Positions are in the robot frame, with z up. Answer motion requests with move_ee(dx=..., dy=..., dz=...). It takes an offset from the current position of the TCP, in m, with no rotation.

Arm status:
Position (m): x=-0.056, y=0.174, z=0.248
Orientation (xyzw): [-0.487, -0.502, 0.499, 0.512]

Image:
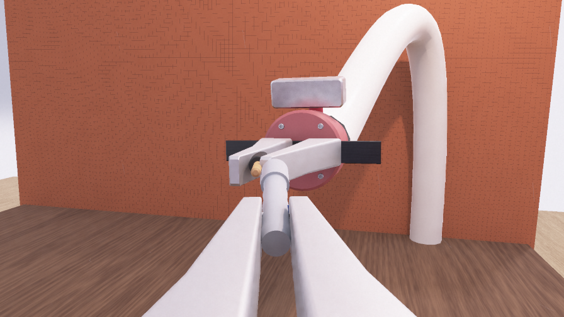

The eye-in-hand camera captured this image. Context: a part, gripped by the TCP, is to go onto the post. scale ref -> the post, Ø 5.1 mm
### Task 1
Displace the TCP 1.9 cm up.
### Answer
move_ee(dx=0.000, dy=0.000, dz=0.019)
